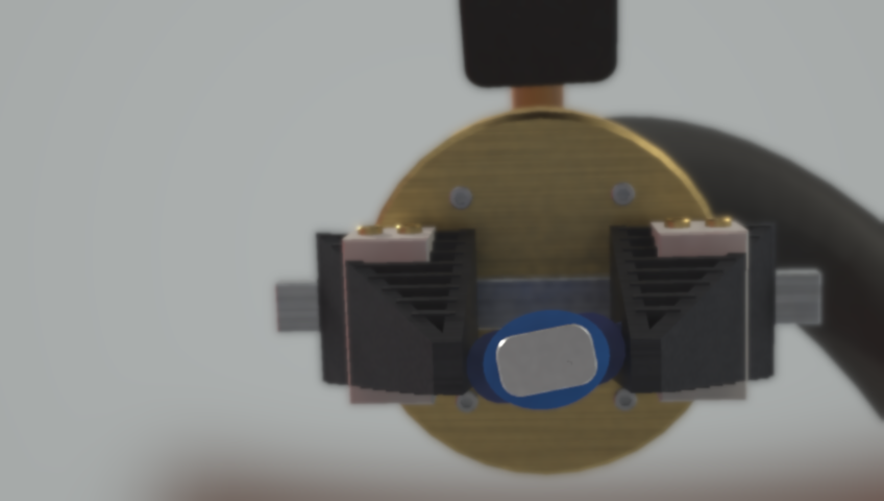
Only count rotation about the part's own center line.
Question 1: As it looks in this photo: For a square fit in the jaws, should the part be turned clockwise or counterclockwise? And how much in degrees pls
clockwise, 10 degrees
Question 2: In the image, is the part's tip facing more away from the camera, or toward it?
toward
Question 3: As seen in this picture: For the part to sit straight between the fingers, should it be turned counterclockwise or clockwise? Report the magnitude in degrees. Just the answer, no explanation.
clockwise, 10 degrees
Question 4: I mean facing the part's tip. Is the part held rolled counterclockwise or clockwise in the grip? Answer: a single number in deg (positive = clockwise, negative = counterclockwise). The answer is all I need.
-10
